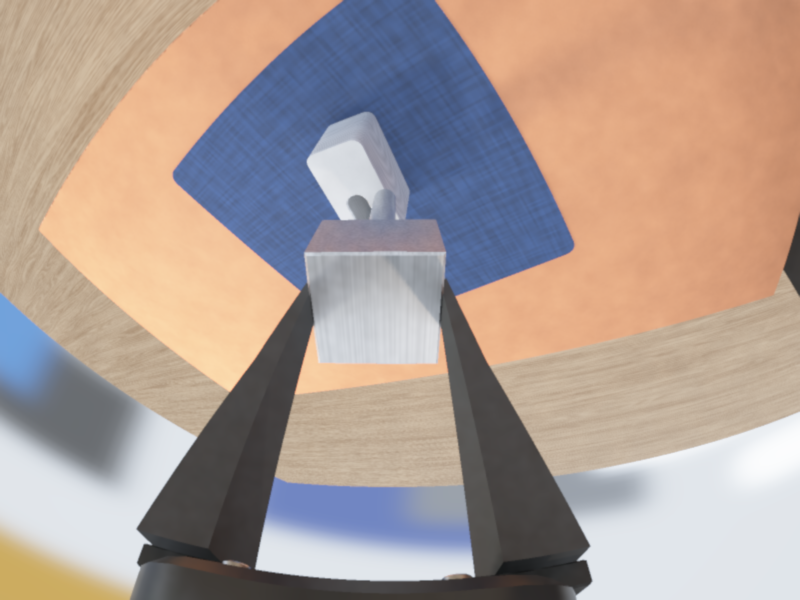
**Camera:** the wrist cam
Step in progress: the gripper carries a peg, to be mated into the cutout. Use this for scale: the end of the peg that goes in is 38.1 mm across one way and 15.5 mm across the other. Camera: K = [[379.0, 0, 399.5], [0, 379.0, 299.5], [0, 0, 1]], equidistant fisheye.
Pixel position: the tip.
(384, 214)
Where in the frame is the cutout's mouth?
(363, 215)
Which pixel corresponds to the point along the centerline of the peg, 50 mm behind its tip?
(382, 238)
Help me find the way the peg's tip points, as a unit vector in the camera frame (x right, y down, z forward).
[-0.01, -0.50, 0.87]
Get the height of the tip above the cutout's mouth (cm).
1.42 cm
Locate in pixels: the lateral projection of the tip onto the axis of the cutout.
(360, 226)
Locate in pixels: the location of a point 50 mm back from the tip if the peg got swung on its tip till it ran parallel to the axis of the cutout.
(374, 261)
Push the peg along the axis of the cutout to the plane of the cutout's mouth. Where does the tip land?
(387, 203)
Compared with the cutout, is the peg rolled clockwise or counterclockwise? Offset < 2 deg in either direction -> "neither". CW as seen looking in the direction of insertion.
clockwise
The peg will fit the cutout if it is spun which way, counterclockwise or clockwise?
counterclockwise
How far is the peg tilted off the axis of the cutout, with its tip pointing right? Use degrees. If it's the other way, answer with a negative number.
-1
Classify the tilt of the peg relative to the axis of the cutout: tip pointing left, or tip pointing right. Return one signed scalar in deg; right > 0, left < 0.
-1
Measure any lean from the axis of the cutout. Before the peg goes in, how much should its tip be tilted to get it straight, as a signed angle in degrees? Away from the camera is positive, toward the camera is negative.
-20°
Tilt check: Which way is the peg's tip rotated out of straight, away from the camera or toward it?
The tip is rotated 20° away from the camera.
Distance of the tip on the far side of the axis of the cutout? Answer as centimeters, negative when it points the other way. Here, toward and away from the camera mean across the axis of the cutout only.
-1.72
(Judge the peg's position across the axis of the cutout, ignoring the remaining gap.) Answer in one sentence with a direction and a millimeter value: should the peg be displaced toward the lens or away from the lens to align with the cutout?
It should be displaced 17.2 mm away from the lens.
